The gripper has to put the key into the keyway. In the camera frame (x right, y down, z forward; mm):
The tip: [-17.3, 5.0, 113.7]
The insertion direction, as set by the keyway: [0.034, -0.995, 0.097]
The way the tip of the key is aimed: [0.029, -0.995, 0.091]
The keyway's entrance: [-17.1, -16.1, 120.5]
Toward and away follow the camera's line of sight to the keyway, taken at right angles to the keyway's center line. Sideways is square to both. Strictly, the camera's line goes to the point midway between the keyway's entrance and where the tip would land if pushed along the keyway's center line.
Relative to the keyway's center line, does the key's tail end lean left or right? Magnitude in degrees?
0 deg
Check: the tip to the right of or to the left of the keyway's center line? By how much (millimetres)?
0 mm
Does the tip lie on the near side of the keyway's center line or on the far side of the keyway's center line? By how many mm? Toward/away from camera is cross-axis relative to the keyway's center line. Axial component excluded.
5 mm to the near side
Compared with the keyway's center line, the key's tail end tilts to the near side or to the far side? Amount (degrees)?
0 deg
